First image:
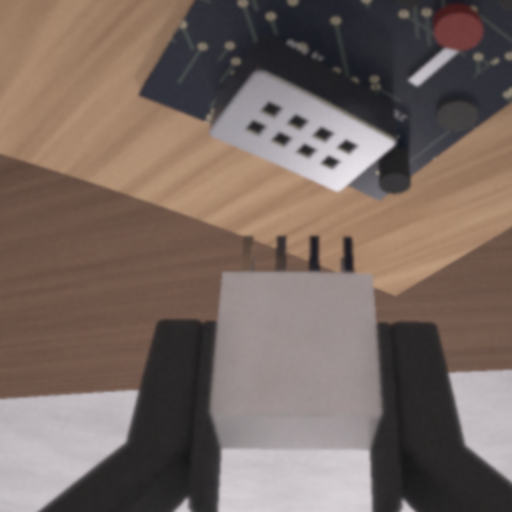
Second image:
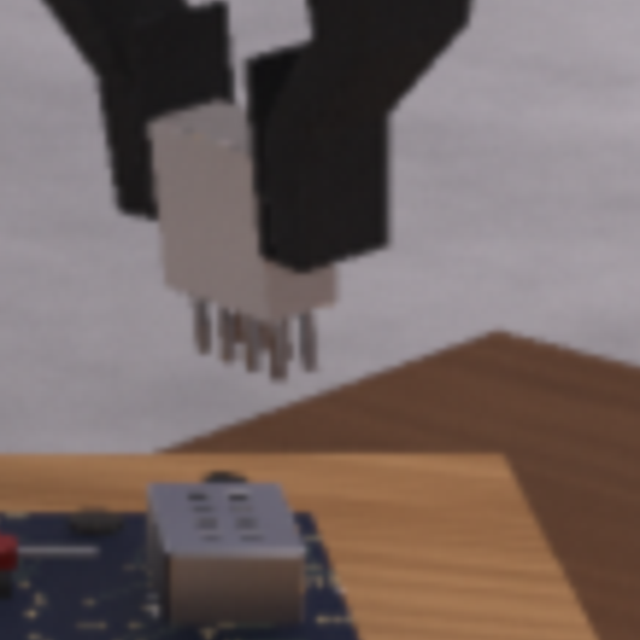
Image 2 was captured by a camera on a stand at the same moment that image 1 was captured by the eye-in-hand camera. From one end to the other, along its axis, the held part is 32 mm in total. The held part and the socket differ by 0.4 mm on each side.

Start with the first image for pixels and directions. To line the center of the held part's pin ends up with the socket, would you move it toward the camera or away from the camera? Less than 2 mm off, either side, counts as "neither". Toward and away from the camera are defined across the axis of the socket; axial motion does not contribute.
toward
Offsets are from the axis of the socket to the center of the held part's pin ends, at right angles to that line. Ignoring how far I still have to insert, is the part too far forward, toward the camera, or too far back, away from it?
It's too far back.
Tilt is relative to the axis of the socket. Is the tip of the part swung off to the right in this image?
No.
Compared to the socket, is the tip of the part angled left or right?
Left.
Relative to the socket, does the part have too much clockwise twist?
No.
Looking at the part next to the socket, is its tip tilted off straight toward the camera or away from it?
Its tip is tilted off away from the camera.
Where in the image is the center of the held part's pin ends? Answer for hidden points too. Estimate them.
x=297, y=249
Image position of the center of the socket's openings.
x=302, y=137
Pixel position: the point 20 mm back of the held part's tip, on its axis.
x=296, y=357
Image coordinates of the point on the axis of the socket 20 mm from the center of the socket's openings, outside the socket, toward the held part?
x=296, y=229
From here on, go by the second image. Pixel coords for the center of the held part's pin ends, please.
x=257, y=360
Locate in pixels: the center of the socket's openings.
x=225, y=515
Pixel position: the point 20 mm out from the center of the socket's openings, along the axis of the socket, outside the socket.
x=229, y=370
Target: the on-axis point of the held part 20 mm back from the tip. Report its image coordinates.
x=244, y=214
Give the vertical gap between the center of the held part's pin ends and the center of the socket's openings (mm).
20.5 mm
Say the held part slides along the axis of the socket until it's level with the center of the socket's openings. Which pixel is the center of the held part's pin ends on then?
x=251, y=509
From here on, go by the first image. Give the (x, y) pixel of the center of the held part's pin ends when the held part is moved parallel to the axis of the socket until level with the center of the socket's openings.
x=303, y=155
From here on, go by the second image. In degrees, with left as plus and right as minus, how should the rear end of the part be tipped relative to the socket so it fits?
-6°
